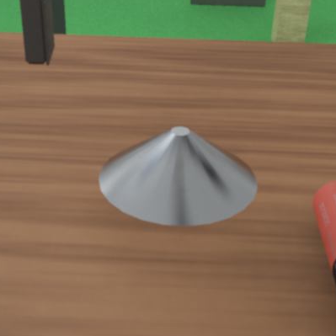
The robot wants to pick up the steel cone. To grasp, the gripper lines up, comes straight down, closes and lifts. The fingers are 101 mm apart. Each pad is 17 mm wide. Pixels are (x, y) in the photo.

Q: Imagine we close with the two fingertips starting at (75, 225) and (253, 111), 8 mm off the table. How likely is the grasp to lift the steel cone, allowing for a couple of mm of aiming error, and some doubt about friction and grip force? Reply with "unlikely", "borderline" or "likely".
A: unlikely
